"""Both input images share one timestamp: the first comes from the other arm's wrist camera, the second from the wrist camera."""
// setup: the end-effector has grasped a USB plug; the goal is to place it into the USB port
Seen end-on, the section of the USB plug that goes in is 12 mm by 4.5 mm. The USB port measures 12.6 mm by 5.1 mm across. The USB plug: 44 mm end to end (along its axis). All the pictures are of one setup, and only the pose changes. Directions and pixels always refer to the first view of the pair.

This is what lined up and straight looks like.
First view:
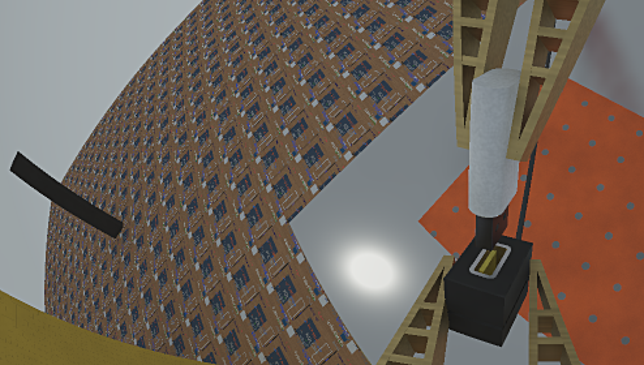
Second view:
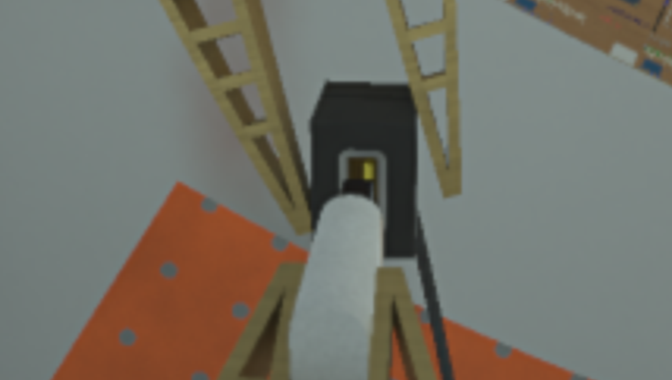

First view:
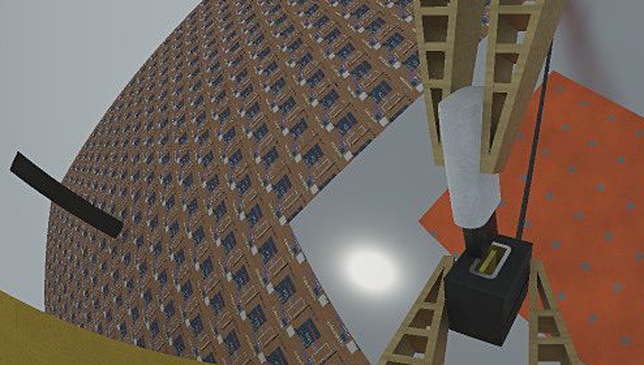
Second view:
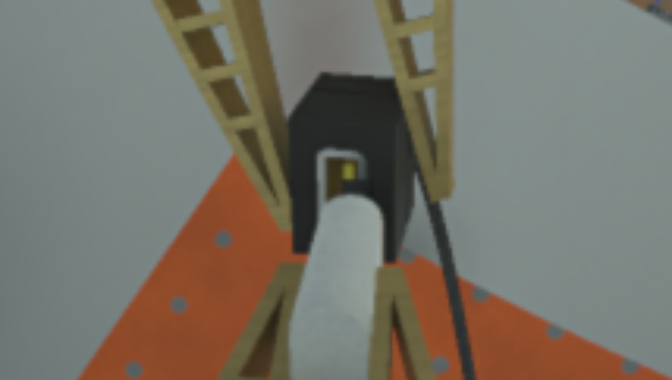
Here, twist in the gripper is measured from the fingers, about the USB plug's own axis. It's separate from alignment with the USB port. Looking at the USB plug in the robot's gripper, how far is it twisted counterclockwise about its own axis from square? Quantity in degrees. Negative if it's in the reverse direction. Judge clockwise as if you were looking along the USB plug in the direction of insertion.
0.0
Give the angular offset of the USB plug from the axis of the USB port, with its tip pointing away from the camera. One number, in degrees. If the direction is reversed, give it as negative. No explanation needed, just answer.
0.2
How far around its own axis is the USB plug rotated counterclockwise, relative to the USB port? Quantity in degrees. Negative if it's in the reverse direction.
0.0
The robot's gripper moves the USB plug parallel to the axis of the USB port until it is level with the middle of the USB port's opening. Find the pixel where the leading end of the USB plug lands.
[483, 252]

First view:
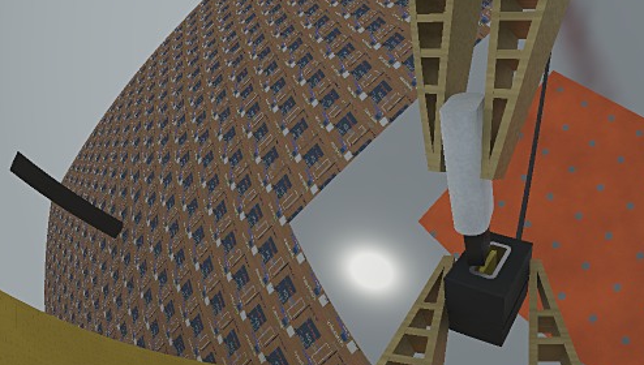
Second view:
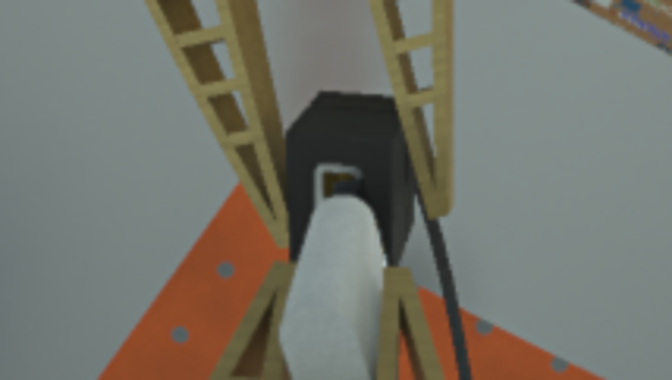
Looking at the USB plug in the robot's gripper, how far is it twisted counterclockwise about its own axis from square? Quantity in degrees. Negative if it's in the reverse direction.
13.6
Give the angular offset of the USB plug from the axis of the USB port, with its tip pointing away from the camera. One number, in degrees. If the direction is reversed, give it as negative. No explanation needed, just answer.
-2.4
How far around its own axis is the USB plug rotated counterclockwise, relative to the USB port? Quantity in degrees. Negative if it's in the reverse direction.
13.6
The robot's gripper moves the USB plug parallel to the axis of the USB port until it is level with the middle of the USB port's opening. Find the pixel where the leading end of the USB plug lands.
[479, 256]

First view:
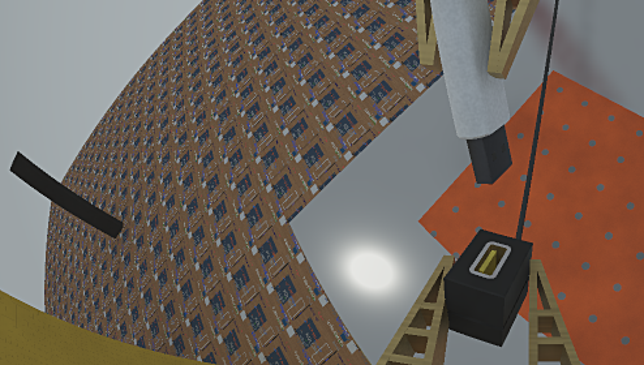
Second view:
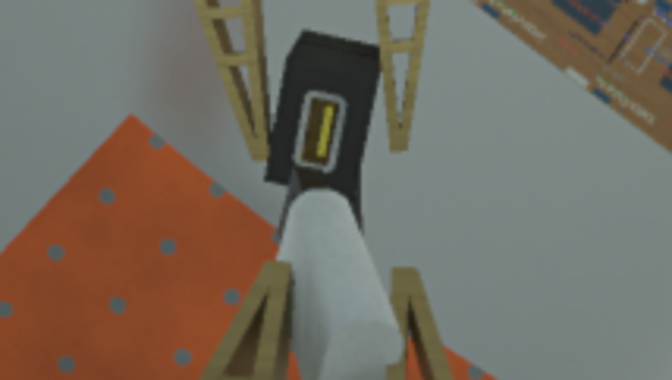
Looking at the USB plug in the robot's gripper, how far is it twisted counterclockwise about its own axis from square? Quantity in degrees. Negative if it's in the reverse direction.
-14.3
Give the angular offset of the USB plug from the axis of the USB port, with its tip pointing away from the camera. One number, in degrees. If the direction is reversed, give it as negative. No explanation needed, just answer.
-7.9
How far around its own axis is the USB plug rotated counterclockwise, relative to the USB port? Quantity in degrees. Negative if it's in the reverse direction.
-3.1
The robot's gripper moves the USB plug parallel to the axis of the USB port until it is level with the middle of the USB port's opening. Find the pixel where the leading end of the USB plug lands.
[491, 255]
